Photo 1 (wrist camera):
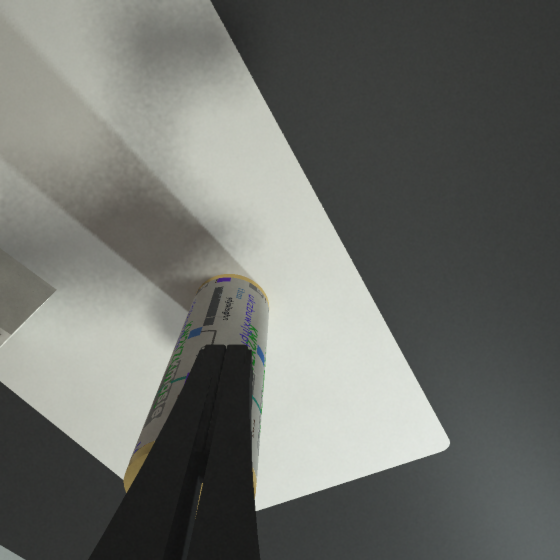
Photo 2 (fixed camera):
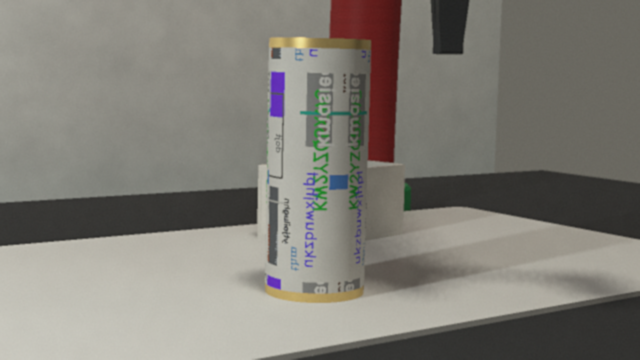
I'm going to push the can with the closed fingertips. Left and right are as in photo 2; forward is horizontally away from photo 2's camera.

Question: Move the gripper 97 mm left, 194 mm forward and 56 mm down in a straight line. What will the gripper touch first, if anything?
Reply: Nothing
